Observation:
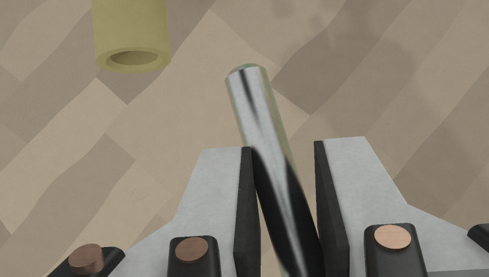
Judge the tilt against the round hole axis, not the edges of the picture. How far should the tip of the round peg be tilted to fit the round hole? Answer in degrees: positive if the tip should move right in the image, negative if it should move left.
+9.0°
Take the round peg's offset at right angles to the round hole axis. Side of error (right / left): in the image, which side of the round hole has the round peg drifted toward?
Right
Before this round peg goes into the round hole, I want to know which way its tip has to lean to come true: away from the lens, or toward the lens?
Toward the lens
